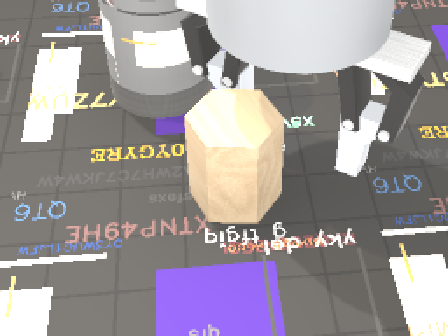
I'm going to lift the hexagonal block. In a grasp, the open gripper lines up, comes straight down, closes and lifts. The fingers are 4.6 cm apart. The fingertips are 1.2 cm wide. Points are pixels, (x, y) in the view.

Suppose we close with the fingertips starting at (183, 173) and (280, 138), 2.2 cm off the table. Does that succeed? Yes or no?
Yes
